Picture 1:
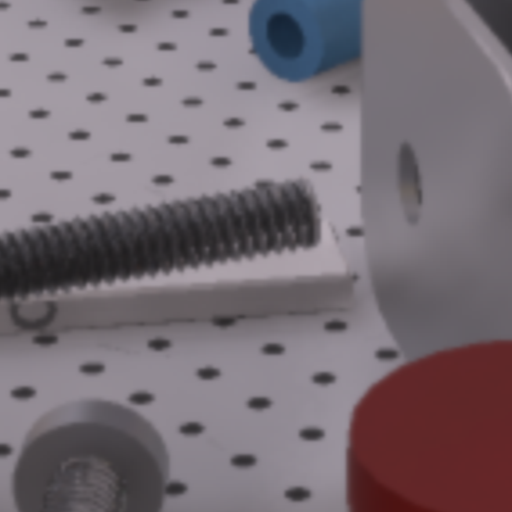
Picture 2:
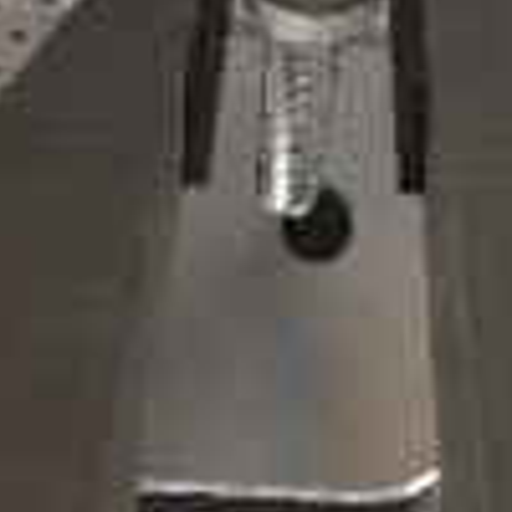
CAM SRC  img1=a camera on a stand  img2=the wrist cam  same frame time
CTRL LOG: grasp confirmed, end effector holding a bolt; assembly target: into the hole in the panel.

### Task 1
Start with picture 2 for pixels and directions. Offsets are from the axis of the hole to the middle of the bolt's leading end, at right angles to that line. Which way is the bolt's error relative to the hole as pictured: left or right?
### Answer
Left

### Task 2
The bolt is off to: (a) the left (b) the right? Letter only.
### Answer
a

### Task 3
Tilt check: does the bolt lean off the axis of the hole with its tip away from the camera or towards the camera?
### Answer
Towards

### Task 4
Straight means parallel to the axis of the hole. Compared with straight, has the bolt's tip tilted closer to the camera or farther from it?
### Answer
Closer to the camera.
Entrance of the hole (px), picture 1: [409, 184]
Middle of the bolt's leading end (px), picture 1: [311, 212]
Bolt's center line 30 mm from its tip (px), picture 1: [30, 262]
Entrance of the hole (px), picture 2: [316, 221]
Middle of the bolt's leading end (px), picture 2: [287, 181]
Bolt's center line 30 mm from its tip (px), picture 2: [302, 48]
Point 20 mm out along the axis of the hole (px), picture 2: [332, 156]
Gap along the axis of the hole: 1.21 cm
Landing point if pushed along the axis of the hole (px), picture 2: [280, 219]
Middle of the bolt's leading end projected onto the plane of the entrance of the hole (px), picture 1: [420, 200]

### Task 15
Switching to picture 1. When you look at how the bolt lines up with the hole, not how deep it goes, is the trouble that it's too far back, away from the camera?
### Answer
No

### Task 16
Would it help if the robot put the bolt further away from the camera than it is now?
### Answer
Yes
